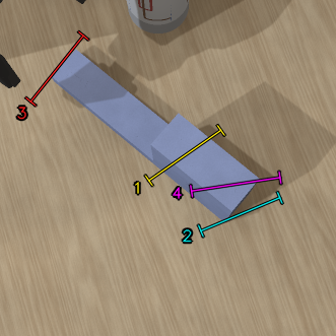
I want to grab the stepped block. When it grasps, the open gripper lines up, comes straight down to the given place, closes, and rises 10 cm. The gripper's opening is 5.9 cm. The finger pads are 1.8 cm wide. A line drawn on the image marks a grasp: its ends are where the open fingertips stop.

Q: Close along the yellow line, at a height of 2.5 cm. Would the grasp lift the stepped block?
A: Yes.
